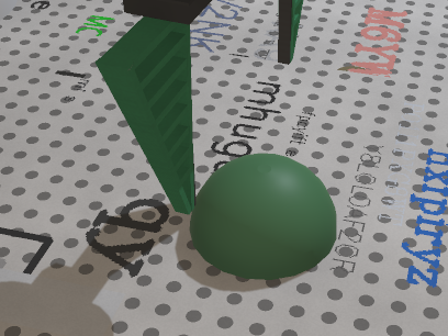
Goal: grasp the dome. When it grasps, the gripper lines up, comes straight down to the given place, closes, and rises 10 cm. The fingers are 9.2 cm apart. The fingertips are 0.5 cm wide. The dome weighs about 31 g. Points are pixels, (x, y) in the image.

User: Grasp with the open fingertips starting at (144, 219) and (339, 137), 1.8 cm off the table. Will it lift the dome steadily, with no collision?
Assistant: No
